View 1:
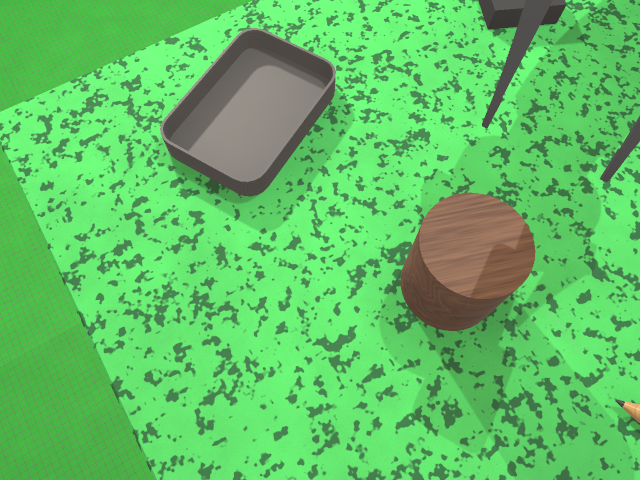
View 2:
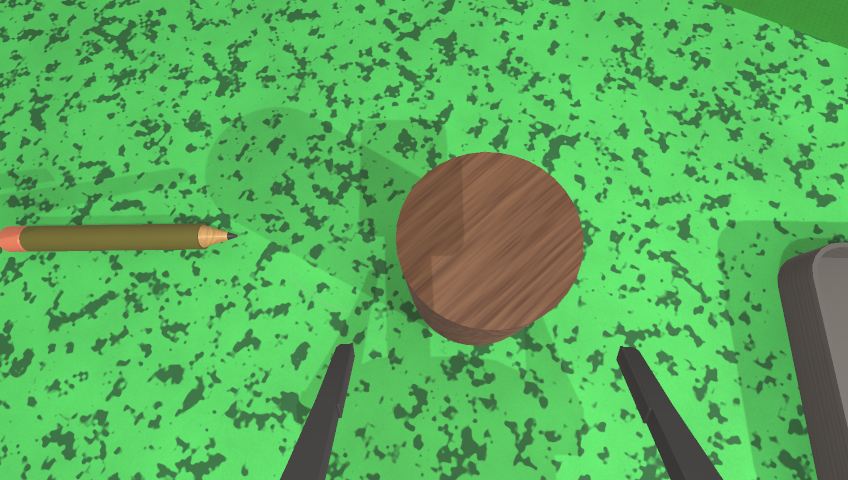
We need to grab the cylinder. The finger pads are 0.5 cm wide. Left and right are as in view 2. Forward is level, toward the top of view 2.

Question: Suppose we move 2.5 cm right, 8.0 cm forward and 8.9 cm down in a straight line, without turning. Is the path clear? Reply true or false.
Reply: false
